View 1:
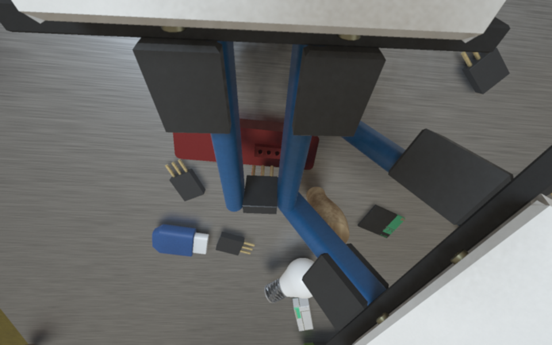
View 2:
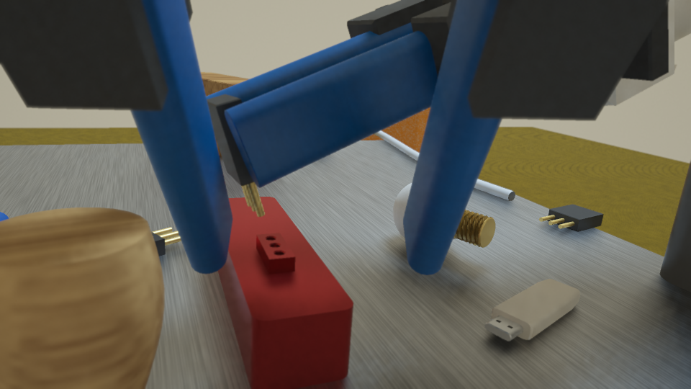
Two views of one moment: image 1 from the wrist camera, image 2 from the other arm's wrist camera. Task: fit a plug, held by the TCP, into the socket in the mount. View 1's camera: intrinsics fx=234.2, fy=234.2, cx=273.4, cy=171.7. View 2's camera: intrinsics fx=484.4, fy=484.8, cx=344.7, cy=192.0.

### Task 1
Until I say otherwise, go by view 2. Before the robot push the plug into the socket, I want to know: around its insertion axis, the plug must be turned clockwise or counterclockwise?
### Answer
Clockwise
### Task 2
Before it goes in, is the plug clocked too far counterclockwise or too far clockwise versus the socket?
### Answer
counterclockwise
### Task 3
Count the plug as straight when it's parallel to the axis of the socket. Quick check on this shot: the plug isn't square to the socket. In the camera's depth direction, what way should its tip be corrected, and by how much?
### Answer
Toward the camera, 2°
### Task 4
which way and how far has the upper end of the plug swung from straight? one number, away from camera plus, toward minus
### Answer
-2°
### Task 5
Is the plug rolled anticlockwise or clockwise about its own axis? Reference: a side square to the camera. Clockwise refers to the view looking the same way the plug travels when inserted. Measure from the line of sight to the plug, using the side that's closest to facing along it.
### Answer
Anticlockwise
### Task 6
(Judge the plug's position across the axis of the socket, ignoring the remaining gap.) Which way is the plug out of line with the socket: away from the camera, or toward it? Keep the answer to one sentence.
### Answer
It is out of line away from the camera.
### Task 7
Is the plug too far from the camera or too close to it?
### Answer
Too far from the camera, by 2.0 mm.
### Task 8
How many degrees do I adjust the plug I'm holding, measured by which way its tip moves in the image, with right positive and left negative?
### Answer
-17°
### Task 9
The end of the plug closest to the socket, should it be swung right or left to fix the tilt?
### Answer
It should be swung left.
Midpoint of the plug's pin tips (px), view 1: (262, 166)
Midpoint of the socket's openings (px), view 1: (268, 152)
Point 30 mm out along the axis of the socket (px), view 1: (270, 178)
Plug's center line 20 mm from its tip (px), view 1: (260, 193)
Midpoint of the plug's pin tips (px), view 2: (256, 209)
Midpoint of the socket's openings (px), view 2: (275, 245)
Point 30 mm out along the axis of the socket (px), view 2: (277, 134)
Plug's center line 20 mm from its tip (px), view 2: (233, 138)
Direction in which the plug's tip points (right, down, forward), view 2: [0.22, 0.91, 0.36]
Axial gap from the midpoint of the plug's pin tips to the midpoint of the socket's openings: 9.3 mm
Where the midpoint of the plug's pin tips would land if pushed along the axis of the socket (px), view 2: (255, 242)
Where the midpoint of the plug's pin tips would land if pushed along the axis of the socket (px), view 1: (262, 159)
